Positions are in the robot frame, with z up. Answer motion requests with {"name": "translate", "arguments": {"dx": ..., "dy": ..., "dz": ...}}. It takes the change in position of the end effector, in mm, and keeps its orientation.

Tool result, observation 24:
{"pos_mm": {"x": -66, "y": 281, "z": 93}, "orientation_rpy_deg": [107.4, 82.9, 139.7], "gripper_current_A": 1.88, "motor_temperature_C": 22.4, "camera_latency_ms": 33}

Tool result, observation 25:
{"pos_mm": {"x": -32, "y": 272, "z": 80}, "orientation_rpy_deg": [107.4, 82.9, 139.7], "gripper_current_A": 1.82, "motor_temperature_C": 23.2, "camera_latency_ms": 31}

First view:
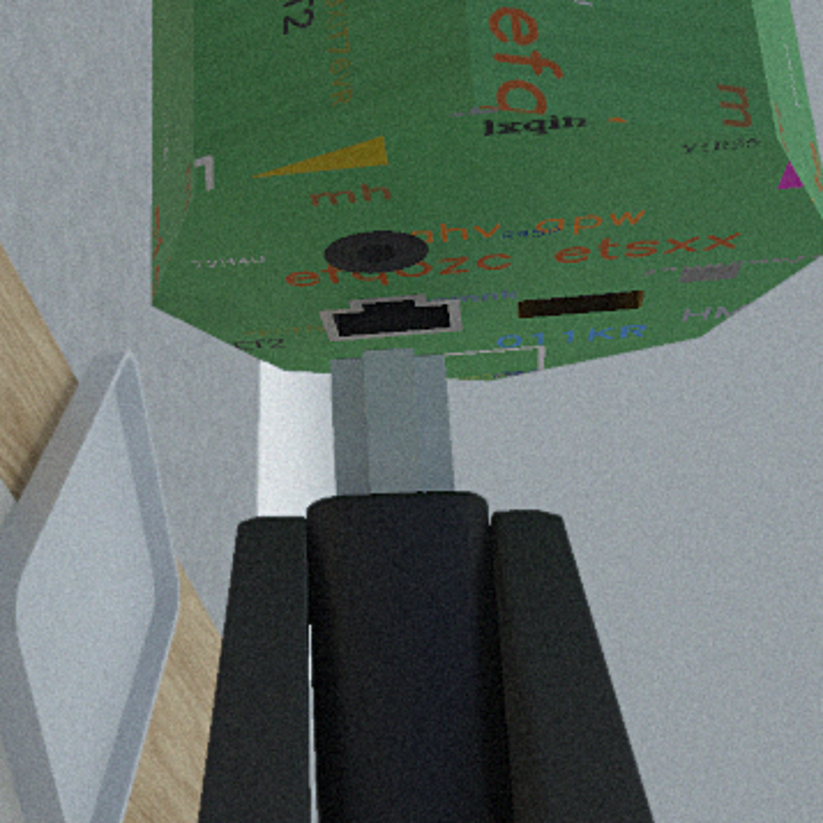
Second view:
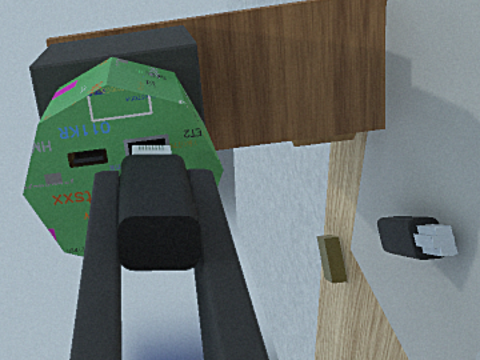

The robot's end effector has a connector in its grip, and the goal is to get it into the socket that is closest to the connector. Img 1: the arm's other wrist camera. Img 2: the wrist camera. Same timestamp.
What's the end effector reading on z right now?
80
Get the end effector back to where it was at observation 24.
{"name": "translate", "arguments": {"dx": -34, "dy": 9, "dz": 13}}
